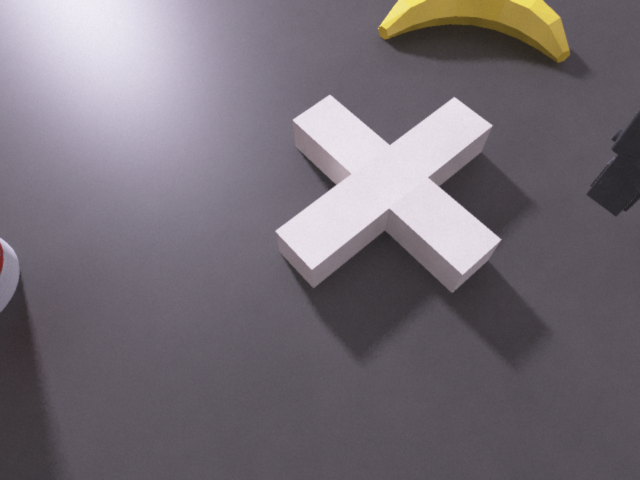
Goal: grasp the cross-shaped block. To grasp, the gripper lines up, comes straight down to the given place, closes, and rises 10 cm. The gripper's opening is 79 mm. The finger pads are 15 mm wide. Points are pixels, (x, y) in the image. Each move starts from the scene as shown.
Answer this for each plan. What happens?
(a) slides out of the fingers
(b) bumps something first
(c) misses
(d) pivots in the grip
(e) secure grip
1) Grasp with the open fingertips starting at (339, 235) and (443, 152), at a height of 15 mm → b
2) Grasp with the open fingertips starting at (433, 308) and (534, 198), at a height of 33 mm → c
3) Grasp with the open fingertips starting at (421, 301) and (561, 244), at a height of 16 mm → a
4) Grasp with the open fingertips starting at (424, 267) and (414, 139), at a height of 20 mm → b
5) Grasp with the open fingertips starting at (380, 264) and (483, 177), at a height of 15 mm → e
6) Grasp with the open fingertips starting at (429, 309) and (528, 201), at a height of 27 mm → c
